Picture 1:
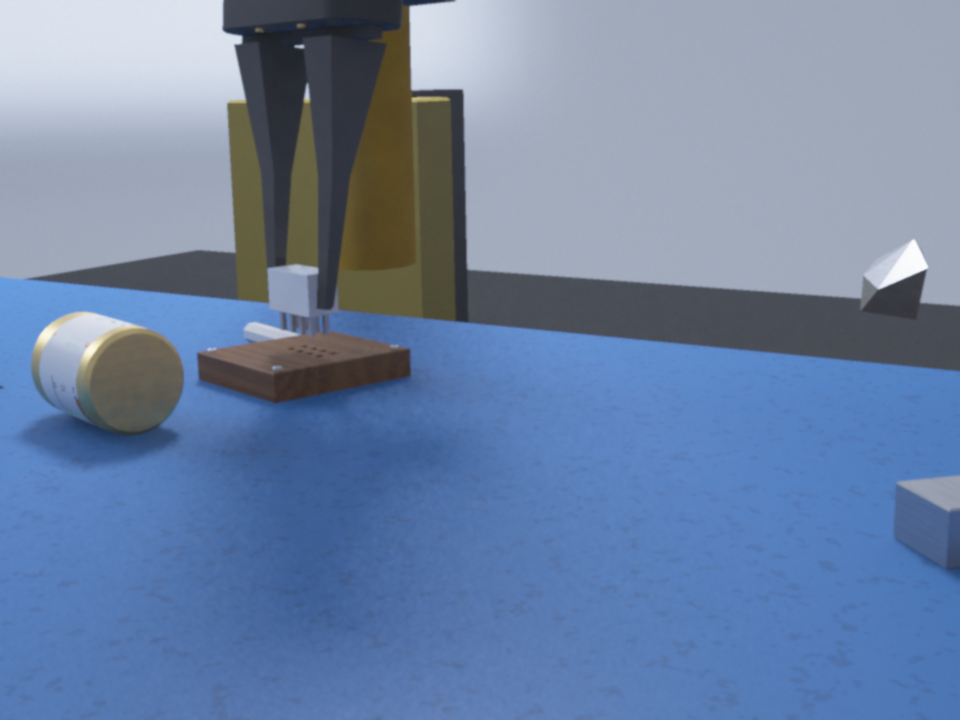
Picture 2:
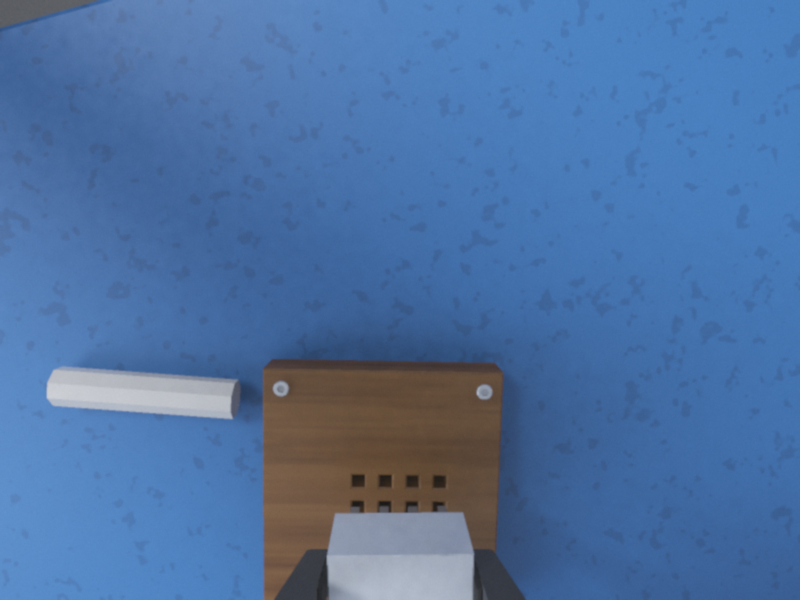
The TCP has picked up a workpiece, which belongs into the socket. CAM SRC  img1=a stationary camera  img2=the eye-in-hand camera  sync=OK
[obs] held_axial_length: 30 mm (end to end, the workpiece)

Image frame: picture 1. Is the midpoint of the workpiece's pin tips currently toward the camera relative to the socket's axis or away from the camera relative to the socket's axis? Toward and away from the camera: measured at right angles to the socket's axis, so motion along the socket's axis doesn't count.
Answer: toward
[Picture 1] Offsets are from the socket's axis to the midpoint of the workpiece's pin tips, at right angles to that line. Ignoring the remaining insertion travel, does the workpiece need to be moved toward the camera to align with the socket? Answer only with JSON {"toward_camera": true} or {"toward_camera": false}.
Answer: {"toward_camera": false}
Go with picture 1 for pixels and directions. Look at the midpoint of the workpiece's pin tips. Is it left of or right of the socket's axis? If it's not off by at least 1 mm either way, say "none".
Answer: left
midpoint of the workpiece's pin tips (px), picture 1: (304, 331)
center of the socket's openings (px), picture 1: (312, 350)
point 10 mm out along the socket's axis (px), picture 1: (311, 330)
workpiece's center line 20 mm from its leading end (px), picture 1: (302, 291)
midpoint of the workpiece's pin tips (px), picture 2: (398, 524)
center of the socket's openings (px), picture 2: (399, 495)
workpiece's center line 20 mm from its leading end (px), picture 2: (399, 564)
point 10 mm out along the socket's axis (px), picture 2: (399, 510)
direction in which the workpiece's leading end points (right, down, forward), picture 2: [-0.02, -0.11, 0.99]
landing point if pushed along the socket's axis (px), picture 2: (398, 507)
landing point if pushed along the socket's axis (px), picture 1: (305, 352)
